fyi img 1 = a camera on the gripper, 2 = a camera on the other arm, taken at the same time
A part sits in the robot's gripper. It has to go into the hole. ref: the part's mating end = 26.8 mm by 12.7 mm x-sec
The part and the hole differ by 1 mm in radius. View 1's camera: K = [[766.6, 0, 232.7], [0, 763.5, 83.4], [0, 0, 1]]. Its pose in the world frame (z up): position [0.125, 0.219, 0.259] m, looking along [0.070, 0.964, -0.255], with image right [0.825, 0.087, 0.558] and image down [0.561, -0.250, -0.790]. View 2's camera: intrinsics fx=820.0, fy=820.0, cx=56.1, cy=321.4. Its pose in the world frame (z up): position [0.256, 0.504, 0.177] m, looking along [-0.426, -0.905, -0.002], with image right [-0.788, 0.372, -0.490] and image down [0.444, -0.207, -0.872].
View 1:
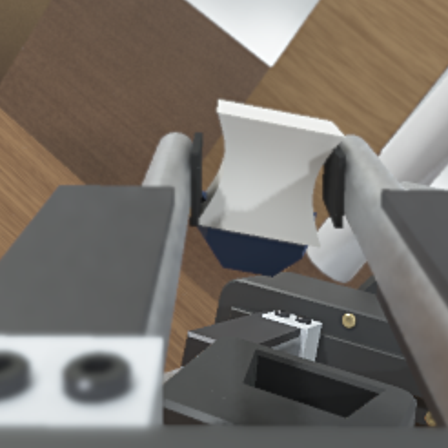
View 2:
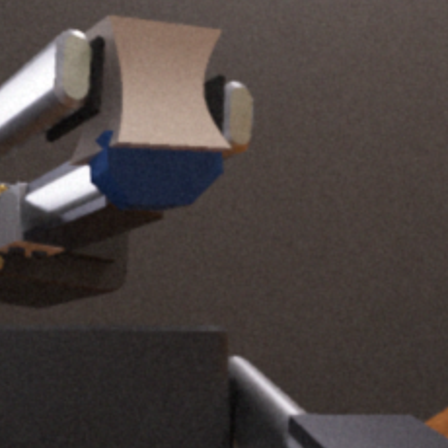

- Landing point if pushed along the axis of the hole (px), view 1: (235, 374)
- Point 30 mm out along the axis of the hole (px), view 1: (322, 252)
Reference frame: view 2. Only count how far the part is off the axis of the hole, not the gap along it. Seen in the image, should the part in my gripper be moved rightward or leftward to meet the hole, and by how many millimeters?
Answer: Leftward, 14.0 mm
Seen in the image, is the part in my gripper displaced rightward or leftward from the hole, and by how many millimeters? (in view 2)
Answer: Rightward, 14.0 mm
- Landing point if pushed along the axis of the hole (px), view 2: (152, 331)
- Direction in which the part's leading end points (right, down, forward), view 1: [-0.19, 0.98, 0.10]
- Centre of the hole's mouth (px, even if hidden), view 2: (80, 328)
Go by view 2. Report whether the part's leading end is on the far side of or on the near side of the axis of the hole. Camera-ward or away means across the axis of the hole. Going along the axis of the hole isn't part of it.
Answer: Far side
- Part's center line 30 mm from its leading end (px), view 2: (140, 57)
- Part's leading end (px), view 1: (247, 267)
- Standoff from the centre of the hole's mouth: 24.7 mm
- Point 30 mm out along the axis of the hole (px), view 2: (80, 173)
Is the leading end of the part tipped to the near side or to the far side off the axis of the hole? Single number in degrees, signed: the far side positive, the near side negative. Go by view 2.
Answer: 4
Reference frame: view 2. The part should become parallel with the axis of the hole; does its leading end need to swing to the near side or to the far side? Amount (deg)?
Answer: Near side, 4 degrees
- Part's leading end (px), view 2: (152, 207)
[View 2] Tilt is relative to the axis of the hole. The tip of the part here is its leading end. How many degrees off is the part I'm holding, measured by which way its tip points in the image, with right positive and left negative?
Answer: 4°
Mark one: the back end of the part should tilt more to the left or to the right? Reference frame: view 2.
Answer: right
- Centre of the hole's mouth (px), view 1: (306, 383)
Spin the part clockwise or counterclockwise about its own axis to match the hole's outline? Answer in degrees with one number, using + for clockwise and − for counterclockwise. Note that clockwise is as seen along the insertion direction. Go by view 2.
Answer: 26
